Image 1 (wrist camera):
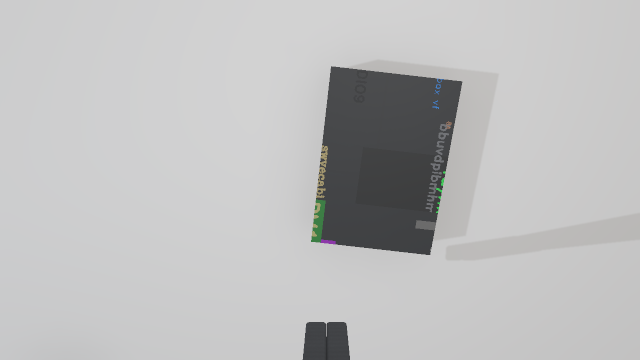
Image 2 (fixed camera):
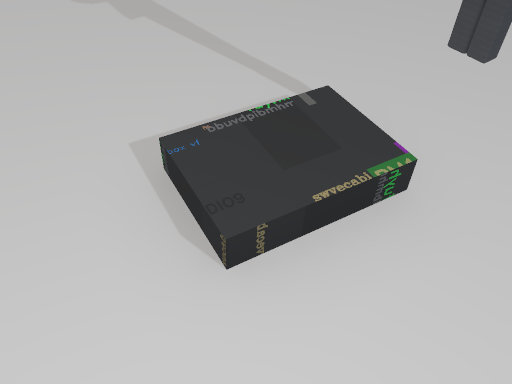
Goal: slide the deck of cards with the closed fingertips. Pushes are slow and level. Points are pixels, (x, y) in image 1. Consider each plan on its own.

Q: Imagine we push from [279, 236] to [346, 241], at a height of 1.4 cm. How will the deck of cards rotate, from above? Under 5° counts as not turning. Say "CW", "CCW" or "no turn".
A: CCW

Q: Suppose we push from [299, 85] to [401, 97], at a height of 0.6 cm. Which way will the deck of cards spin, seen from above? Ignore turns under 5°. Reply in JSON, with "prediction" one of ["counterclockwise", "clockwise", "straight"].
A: {"prediction": "clockwise"}

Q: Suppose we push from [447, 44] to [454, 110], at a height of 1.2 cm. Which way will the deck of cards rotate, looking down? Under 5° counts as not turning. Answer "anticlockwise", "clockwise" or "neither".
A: clockwise

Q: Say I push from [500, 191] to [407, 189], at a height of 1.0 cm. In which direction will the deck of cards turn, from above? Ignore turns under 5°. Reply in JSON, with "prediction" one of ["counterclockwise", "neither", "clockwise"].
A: {"prediction": "clockwise"}

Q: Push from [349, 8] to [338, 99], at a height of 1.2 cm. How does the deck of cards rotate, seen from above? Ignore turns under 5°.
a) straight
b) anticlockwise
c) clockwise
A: b

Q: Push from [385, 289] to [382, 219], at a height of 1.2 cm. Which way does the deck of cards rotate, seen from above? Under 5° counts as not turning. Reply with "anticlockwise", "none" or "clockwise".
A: none
